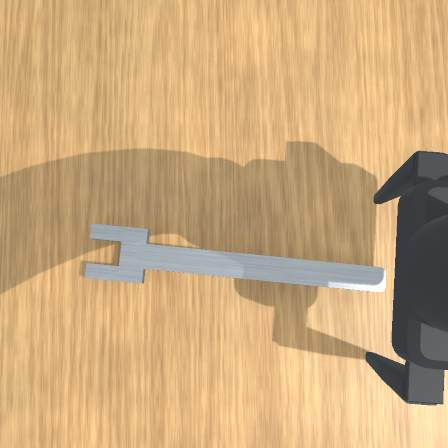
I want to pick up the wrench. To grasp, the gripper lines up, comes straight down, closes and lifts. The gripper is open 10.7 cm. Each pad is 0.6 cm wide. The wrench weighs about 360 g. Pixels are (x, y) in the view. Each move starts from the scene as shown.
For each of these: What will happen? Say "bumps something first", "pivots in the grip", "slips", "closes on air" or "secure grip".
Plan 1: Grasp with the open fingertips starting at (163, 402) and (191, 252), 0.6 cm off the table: bumps something first
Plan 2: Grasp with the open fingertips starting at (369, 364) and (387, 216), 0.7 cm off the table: pivots in the grip
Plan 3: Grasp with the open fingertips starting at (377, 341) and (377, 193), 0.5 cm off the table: pivots in the grip
